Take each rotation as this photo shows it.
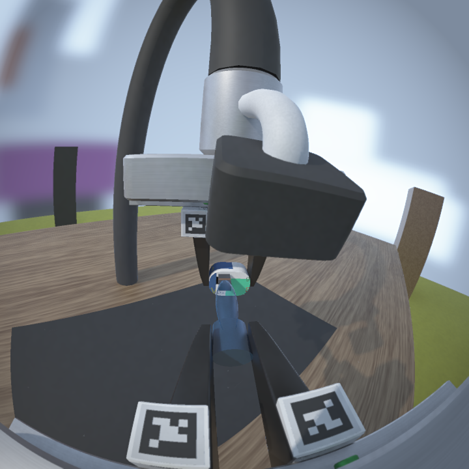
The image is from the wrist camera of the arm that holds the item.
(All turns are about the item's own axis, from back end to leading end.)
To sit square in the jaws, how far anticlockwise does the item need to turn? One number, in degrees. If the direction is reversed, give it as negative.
3
